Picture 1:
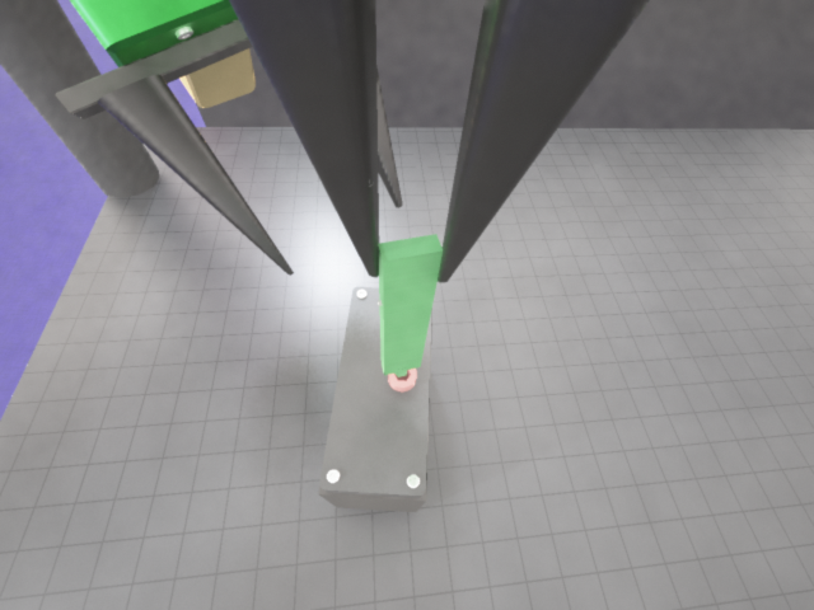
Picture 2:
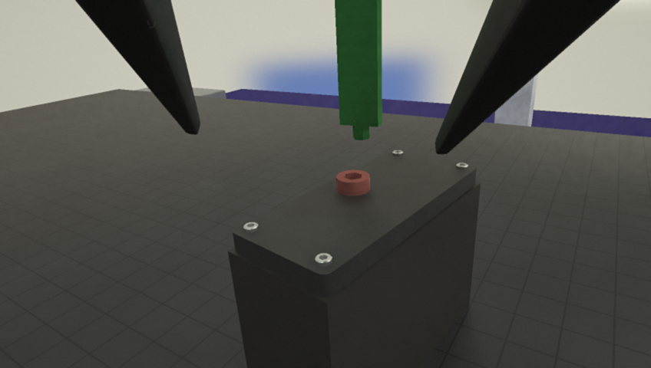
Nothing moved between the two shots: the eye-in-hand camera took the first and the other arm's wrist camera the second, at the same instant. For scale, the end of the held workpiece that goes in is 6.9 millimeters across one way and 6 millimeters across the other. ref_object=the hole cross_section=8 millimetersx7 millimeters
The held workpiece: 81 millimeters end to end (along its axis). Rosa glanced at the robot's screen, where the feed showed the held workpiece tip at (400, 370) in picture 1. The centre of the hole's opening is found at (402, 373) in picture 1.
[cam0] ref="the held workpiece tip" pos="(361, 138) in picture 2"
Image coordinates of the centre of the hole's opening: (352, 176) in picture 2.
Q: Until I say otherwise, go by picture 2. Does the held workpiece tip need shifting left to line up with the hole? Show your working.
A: Lower end at (361, 138), hole at (352, 176)
Gap along the axis ≈ 15.0 mm
Pushed straight in, it lands at (362, 173)
Its miss has a component of 9.1 px right
Scale that way ≈ 2.44 px/mm
Offset = 9.1 / 2.44 = 3.7 mm
Answer: yes
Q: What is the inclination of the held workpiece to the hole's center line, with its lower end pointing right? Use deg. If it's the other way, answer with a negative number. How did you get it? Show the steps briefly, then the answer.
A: Lower end at (361, 138)
50 mm back along its center line: (358, 2)
If it were straight, that would be at (358, 2)
The difference has a component of 0.1 px right
At about 2.83 px/mm, that's 0.1 / 2.83 = 0.0 mm
Its top leans asin(0.0 / 50) = 0° that way
Answer: 0
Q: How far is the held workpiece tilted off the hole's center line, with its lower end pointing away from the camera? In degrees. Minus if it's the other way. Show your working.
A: If it were straight, the held workpiece would be seen about 73° from end-on
It's seen about 73° from end-on
Its top leans 73 - 73 = 0°
Answer: 0
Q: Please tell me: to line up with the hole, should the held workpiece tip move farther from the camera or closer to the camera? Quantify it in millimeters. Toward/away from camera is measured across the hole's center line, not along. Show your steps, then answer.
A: Picture 2: lower end at (361, 138), hole at (352, 176)
Picture 1: lower end at (400, 370), hole at (402, 373)
Let g be the gap along the axis, d the offset away from picture 2's camera, and s the offset to the right in picture 2
s ≈ 3.7 mm
In picture 2 it looks 15.0 mm out along the axis: 0.93 g + 0.37 d = 15.0
In picture 1 it looks 1.4 mm out along the axis: 0.38 g - 0.72 d - 0.58 s = 1.4
Solving: g = 14.9 mm, d = 3.0 mm
Answer: closer, 3.0 mm
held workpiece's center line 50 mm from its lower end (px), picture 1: (405, 310)
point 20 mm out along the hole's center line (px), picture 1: (404, 356)
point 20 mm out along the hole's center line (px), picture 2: (351, 128)
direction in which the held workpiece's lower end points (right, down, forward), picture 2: [0.05, 0.92, 0.38]
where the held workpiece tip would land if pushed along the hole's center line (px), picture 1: (399, 382)
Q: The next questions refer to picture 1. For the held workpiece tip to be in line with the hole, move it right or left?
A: right
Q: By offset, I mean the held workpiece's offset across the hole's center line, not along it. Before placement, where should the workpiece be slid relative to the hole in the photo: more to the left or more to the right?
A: It should be slid more to the right.
